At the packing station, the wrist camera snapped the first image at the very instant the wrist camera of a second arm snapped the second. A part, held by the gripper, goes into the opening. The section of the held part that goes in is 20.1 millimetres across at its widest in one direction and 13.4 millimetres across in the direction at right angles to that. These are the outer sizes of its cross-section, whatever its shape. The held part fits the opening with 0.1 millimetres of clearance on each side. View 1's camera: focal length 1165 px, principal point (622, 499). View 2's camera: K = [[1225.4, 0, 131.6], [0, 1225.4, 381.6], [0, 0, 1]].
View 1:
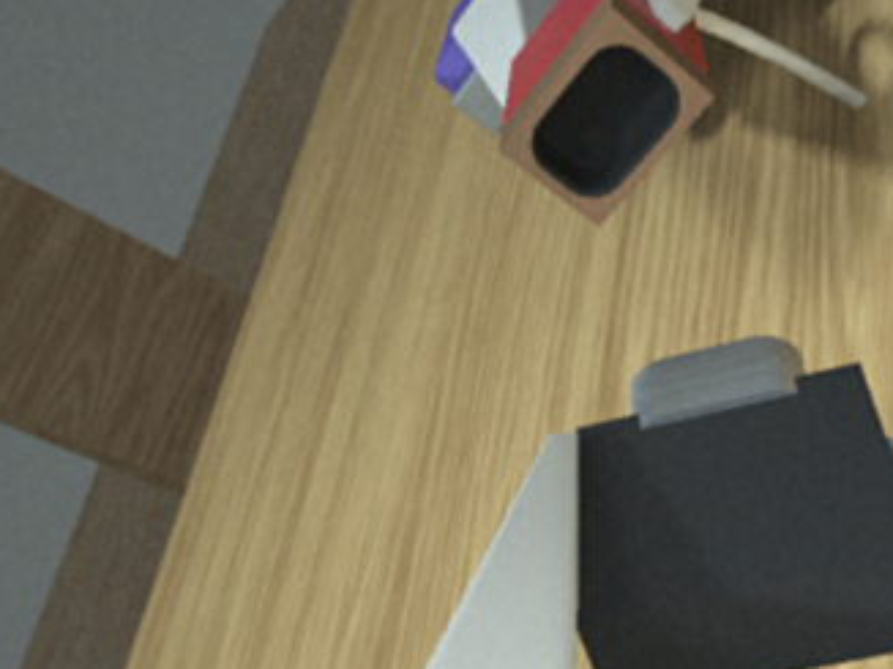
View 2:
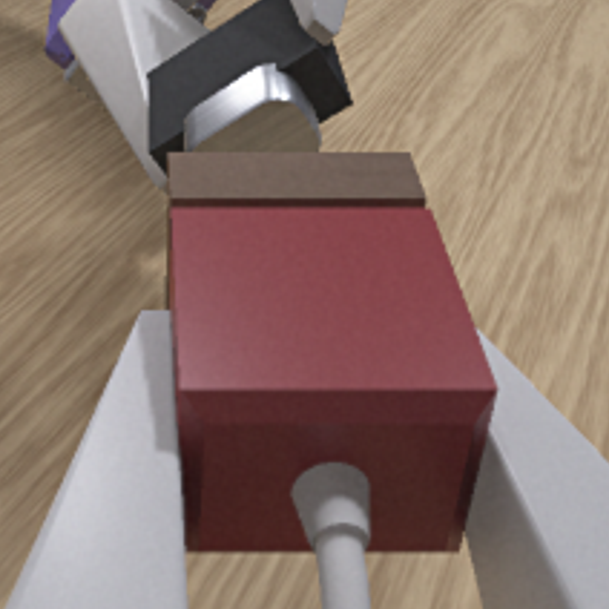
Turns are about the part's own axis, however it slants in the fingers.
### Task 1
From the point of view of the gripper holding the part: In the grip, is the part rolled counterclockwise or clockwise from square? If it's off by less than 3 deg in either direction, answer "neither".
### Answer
Counterclockwise
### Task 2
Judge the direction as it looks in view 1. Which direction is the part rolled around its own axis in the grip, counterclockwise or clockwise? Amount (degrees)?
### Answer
16.7 deg counterclockwise
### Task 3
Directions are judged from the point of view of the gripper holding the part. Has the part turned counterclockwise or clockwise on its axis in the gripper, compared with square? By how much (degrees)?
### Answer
16.7 deg counterclockwise
